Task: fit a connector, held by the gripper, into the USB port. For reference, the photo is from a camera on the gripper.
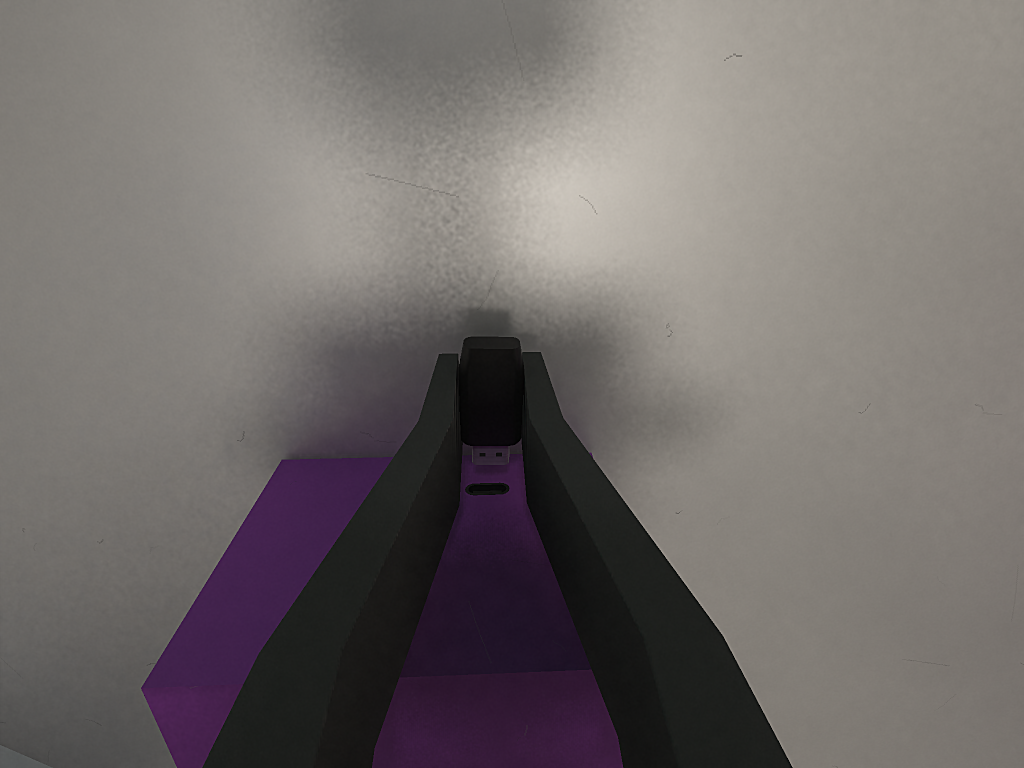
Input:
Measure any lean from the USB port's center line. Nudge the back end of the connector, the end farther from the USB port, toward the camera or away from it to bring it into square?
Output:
Away from it
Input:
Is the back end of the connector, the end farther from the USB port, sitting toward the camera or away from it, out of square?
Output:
Toward the camera
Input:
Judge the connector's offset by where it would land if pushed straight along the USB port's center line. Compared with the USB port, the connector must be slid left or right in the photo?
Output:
Left
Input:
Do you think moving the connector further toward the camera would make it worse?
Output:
Yes
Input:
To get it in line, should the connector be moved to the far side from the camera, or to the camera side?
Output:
To the far side from the camera, 0.7 mm.
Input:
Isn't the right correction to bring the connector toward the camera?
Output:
No
